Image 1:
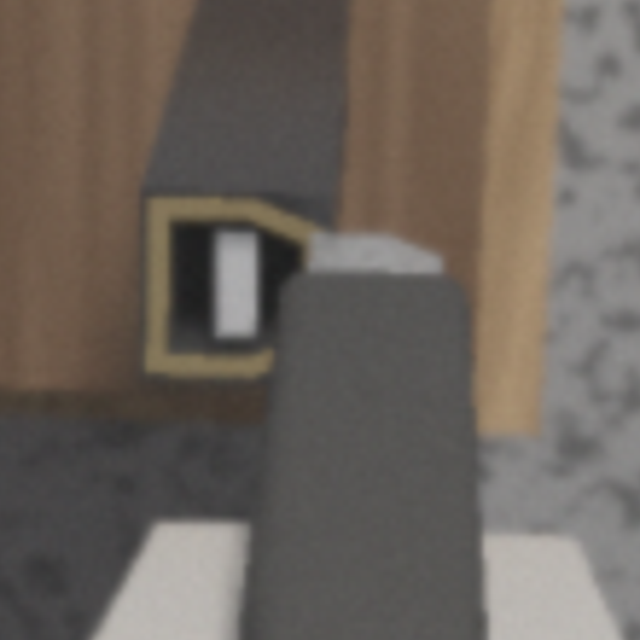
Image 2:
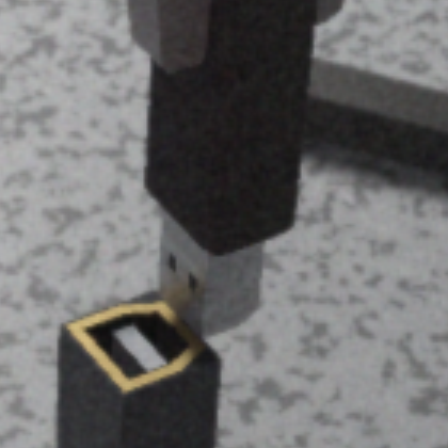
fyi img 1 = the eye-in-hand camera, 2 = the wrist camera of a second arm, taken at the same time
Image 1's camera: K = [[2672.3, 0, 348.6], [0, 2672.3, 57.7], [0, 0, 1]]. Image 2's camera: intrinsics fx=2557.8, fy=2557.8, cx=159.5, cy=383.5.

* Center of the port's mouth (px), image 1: (235, 288)
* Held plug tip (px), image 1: (374, 300)
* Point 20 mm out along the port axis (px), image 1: (210, 433)
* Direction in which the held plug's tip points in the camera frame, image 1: [0.02, -0.28, 0.96]
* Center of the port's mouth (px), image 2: (140, 341)
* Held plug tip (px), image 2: (211, 306)
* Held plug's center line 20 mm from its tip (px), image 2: (224, 139)
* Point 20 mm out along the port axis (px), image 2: (149, 174)
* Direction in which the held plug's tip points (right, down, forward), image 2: [-0.05, 0.74, 0.67]
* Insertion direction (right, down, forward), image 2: [-0.05, 0.74, 0.67]
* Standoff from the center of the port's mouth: 1.1 mm
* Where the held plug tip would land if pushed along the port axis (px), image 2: (210, 314)
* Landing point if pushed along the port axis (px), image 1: (375, 293)

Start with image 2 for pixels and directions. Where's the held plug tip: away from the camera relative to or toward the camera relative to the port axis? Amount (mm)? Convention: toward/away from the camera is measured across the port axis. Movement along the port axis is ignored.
Away, 4.6 mm

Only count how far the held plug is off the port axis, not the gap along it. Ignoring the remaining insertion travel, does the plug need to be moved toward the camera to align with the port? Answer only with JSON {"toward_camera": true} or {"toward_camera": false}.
{"toward_camera": true}

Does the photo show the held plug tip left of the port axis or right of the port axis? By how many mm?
Right, 6.6 mm

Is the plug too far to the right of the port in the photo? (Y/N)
Y
